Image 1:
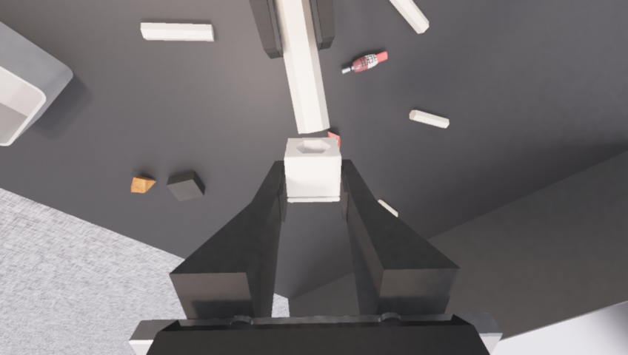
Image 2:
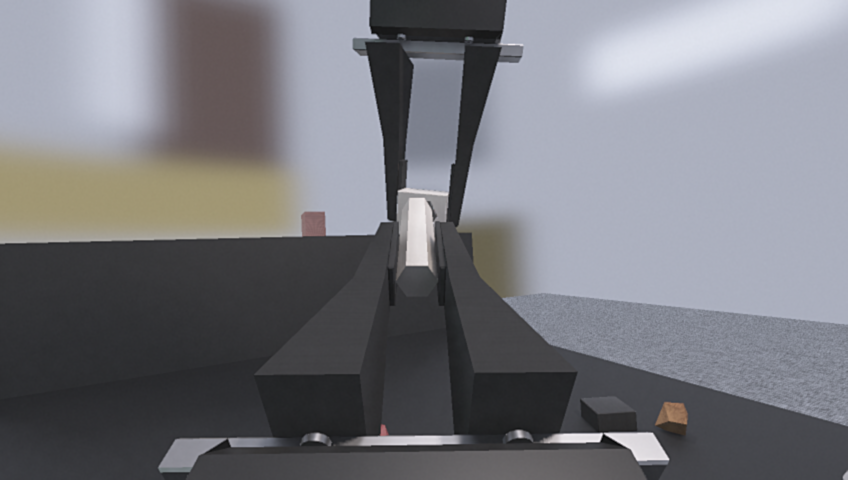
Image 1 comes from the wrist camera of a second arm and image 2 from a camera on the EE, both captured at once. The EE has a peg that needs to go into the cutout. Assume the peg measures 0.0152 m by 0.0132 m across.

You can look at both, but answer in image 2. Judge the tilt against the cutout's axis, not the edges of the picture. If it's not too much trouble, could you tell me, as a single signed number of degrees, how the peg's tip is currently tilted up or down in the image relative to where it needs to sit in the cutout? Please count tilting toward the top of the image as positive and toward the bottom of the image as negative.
+16°
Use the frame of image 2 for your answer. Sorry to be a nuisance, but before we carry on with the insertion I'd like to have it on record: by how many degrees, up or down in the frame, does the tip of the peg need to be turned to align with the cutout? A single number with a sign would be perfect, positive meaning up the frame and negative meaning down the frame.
-16°
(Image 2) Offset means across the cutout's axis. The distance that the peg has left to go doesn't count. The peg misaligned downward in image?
No
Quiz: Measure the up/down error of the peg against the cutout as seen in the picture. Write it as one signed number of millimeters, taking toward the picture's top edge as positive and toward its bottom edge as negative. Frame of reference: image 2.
+4.5 mm
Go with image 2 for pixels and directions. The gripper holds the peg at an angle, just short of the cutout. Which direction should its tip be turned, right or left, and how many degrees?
Right, 8 degrees
